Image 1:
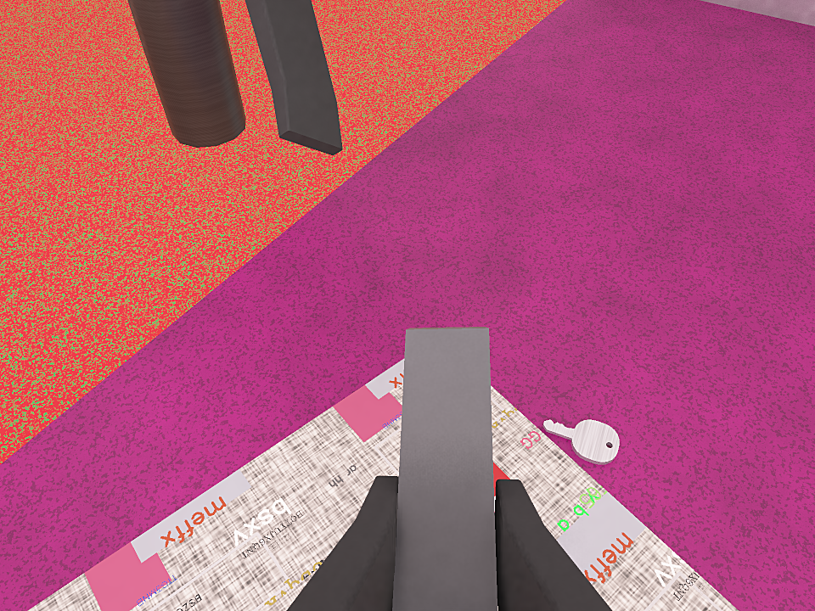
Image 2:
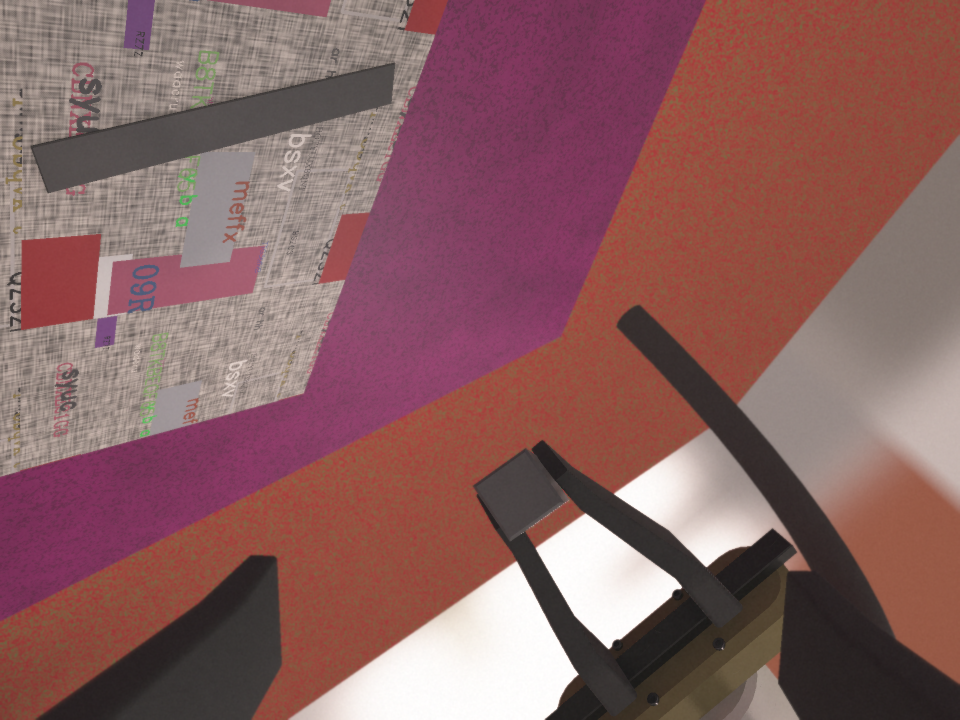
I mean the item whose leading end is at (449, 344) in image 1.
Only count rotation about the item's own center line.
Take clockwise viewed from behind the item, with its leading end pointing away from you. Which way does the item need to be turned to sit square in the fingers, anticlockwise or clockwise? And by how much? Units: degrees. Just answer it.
Clockwise, 4°
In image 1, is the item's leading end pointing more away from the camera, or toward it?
Away
